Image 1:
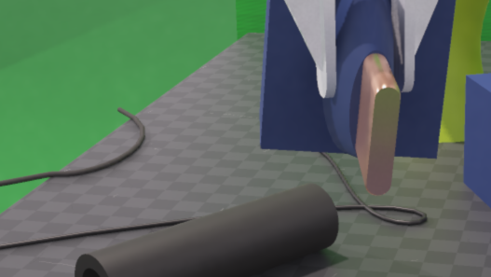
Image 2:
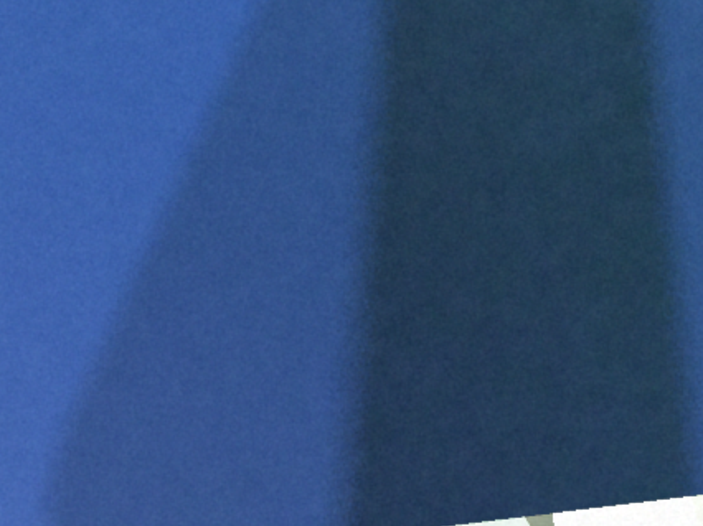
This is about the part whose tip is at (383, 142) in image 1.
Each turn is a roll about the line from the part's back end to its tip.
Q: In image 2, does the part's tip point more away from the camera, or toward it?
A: Away
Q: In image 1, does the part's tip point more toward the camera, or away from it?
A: Toward
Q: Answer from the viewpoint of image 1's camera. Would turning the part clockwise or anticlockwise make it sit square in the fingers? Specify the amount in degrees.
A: Anticlockwise, 5°
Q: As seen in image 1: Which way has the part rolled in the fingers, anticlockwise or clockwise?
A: Clockwise
